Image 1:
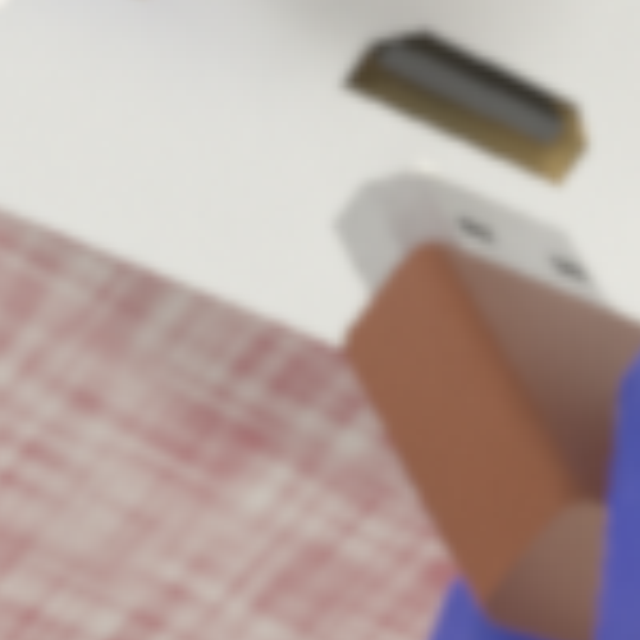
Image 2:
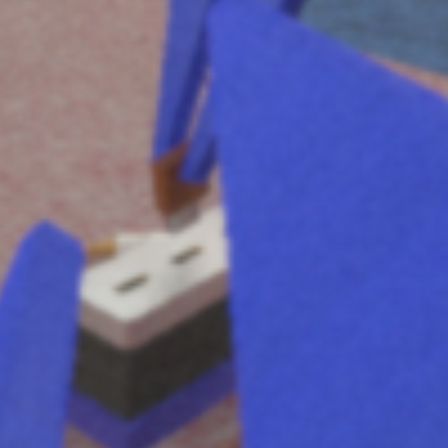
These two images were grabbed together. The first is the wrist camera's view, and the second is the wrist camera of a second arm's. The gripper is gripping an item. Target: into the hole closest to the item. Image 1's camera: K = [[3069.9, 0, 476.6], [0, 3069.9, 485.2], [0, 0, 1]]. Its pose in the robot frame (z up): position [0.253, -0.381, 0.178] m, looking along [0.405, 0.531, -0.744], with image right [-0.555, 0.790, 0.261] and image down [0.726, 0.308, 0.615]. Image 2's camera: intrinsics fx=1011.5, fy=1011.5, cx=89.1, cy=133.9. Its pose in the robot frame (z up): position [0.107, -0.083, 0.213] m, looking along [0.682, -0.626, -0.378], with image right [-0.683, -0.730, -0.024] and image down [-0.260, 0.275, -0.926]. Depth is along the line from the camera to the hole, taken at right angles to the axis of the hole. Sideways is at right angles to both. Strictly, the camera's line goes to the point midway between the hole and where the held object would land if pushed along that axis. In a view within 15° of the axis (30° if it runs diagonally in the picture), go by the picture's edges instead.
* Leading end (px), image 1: (464, 231)
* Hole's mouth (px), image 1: (477, 102)
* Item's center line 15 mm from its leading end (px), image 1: (579, 429)
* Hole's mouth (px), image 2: (187, 255)
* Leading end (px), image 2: (185, 225)
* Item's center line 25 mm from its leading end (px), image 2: (178, 158)
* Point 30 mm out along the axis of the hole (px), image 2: (188, 172)
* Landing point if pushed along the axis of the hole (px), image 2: (185, 250)
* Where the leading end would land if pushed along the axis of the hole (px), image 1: (417, 129)
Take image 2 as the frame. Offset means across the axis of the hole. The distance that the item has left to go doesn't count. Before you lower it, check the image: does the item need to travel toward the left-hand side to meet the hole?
No
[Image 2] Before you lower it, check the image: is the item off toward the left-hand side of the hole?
Yes
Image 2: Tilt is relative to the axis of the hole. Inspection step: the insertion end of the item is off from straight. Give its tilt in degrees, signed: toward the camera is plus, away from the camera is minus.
-5°
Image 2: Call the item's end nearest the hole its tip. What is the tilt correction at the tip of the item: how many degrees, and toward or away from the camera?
5° toward the camera
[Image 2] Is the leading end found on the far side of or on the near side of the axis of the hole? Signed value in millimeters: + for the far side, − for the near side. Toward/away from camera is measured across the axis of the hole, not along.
3.3
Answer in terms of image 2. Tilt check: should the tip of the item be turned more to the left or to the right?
left
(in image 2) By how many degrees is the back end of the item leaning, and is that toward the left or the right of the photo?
5°, toward the left.
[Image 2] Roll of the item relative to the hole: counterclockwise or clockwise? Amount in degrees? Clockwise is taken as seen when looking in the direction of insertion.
Clockwise, 2 degrees
